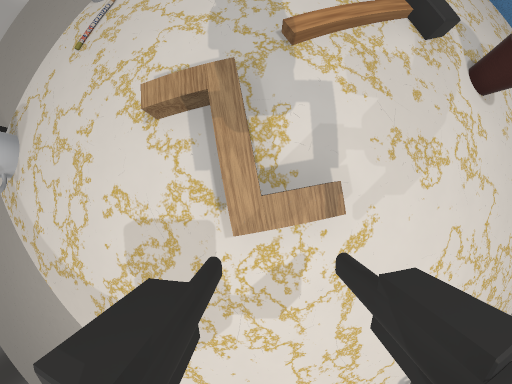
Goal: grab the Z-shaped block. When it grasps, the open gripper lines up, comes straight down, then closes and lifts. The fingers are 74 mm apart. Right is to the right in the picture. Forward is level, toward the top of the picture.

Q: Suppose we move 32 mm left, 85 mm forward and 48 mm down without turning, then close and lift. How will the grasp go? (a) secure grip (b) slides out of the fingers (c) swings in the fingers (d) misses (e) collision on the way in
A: a

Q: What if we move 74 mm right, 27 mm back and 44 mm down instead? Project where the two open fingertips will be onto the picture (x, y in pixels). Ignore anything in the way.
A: [316, 279] and [388, 270]

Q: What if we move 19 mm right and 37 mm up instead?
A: [248, 295] and [389, 282]

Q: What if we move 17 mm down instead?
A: [226, 260] and [328, 257]

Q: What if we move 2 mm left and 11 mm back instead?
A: [220, 284] and [331, 281]
